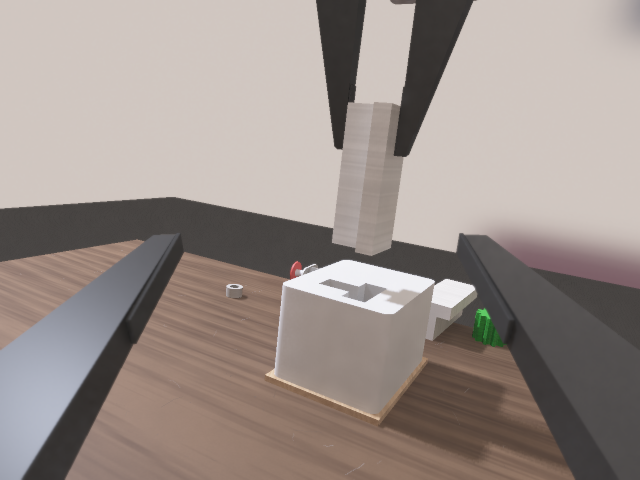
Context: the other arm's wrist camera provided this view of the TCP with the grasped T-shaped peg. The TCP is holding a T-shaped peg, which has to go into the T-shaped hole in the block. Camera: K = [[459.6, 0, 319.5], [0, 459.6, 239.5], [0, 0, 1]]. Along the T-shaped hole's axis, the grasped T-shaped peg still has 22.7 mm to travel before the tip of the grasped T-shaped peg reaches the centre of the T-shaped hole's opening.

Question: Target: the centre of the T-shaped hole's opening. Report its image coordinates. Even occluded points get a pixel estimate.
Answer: [349, 287]

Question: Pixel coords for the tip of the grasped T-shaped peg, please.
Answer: [358, 246]

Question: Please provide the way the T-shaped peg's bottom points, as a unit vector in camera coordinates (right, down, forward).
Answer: [-0.11, 0.97, 0.20]

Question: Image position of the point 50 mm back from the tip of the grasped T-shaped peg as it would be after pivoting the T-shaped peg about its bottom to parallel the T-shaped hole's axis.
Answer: [369, 158]

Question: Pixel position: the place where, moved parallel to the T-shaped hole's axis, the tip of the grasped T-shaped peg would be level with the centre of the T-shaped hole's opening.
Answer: [353, 284]

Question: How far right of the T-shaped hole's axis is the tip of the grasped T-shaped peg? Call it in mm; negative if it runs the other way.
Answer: 2

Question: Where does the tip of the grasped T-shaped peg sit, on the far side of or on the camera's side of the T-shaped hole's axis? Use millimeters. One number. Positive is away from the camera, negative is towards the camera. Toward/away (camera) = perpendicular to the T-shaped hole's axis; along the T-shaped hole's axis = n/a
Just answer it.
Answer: 8

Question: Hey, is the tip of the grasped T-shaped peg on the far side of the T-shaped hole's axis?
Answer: Yes

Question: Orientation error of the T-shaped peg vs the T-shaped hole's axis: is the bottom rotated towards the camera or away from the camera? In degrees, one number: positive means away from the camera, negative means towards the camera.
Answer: 0.1
